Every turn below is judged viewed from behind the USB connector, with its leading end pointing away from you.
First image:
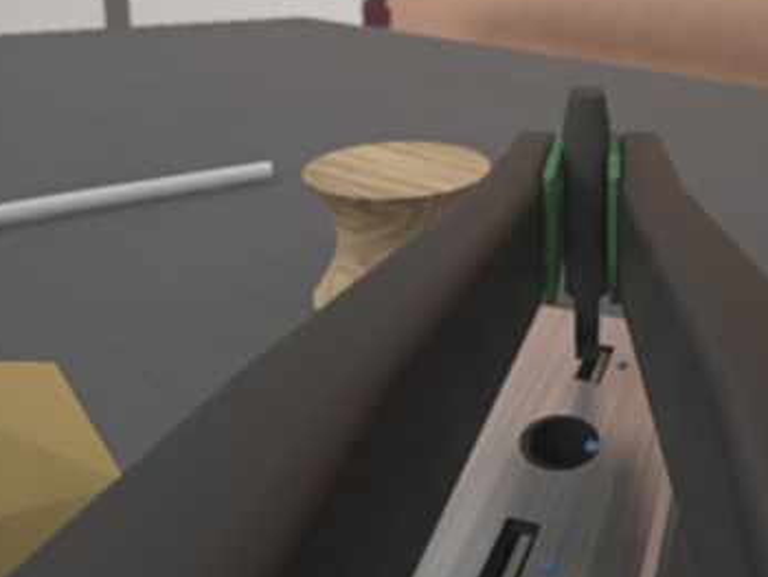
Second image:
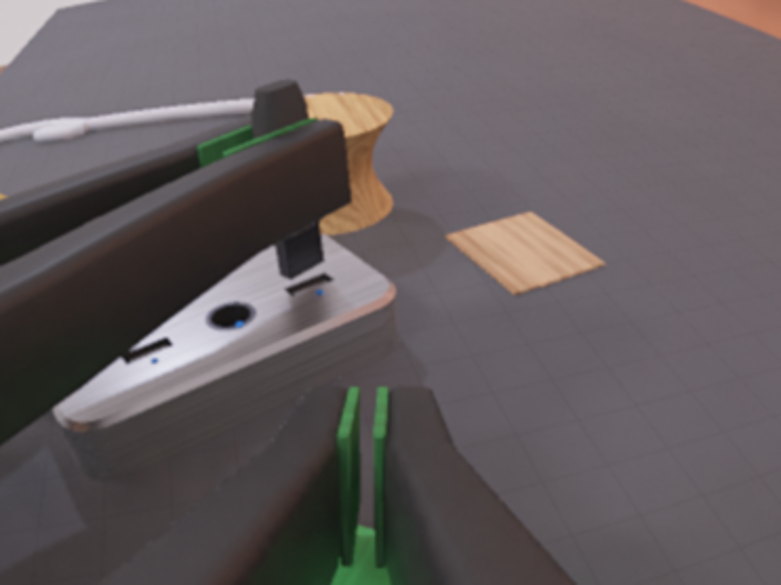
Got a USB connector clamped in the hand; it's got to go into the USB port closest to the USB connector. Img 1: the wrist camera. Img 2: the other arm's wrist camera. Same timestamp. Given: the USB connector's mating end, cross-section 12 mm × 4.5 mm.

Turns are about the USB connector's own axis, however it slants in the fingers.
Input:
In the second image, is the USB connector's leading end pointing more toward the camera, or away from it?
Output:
Away
